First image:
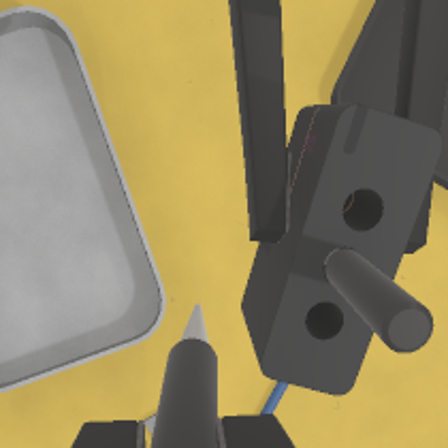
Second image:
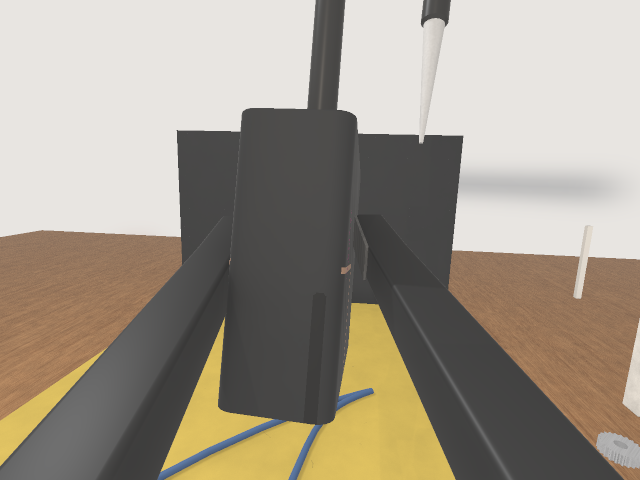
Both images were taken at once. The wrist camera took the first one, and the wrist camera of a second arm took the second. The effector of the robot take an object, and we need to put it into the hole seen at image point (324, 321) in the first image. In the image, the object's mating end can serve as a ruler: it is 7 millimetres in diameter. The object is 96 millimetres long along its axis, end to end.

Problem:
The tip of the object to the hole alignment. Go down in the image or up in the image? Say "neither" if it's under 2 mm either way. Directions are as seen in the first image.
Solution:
down

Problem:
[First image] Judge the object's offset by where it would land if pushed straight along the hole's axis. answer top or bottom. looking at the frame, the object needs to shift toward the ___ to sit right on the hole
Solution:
bottom

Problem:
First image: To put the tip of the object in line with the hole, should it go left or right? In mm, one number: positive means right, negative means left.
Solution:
31.1

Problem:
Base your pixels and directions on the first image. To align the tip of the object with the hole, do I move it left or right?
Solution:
right

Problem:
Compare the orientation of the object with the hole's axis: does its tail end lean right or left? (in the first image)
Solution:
left

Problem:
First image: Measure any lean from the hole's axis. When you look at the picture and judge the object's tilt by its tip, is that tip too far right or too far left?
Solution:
The tip is too far right.
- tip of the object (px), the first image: (197, 306)
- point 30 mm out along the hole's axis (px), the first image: (350, 357)
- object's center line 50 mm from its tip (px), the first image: (191, 378)
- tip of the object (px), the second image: (420, 142)
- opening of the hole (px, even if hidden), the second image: (323, 165)
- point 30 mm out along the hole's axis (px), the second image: (330, 77)
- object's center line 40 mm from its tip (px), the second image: (434, 26)
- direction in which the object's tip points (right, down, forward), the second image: [-0.12, 0.99, -0.04]
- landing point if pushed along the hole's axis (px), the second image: (418, 171)
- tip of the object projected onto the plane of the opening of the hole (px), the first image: (196, 297)
